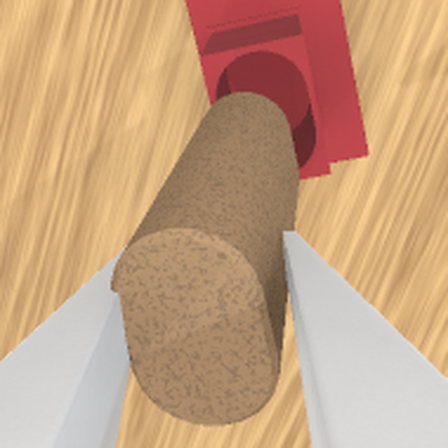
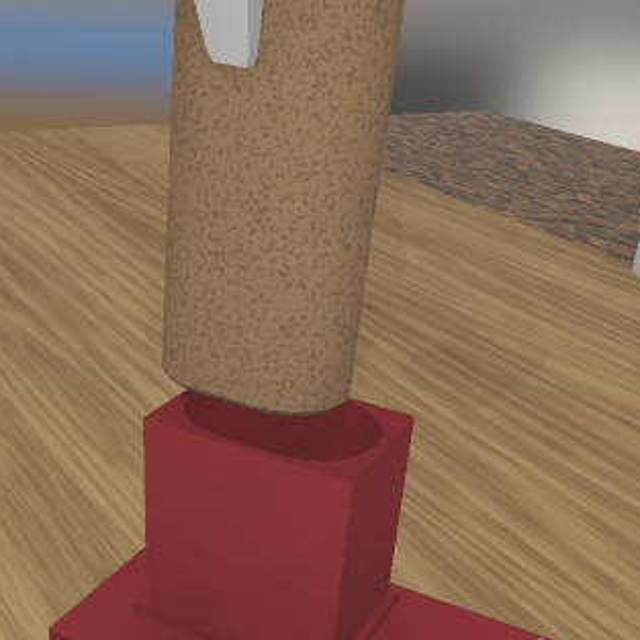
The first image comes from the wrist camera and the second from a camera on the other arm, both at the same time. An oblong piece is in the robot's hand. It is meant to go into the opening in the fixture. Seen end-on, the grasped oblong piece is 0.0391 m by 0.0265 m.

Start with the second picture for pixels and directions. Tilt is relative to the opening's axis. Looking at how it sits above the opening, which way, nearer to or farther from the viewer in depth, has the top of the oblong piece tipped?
Away from the viewer
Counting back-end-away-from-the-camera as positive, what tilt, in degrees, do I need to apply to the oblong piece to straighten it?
-3.7 degrees
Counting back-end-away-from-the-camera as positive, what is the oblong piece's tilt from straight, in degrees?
3.7 degrees
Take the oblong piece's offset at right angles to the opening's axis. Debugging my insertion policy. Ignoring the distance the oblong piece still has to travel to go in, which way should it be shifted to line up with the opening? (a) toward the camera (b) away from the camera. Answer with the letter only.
a
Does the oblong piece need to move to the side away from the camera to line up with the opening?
No
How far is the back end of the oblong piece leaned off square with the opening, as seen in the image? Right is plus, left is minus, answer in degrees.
2.0°
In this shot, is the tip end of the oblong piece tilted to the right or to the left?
It's tilted to the left.
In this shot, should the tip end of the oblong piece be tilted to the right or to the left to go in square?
It should be tilted to the right.
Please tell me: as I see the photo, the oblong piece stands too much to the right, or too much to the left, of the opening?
Too much to the left
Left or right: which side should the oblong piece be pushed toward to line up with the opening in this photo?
right
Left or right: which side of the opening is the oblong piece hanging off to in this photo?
left
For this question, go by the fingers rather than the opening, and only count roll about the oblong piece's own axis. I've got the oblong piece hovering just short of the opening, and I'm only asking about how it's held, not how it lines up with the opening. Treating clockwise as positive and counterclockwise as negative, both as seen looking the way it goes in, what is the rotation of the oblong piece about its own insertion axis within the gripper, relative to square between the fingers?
-7.7°
